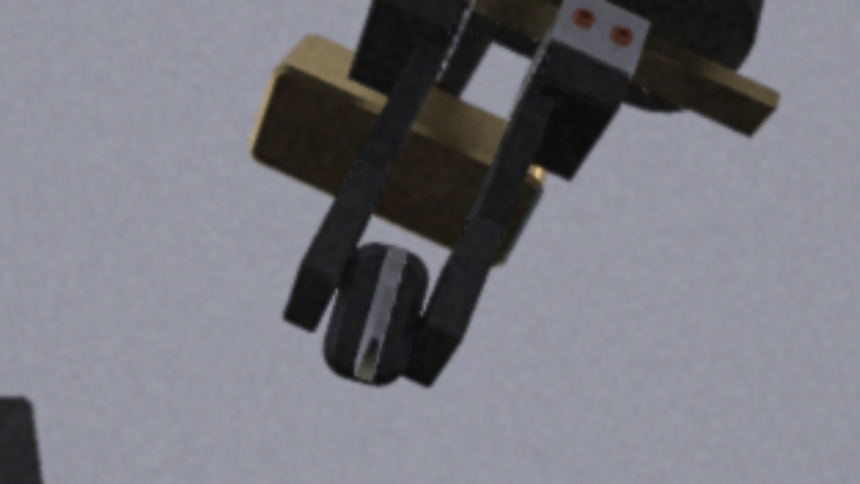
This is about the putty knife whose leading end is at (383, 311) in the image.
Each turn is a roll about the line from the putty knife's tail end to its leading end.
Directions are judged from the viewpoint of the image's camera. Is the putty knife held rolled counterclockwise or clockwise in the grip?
Counterclockwise
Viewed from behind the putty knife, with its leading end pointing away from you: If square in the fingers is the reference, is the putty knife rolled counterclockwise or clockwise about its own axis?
Clockwise
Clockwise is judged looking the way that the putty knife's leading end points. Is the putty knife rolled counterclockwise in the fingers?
No
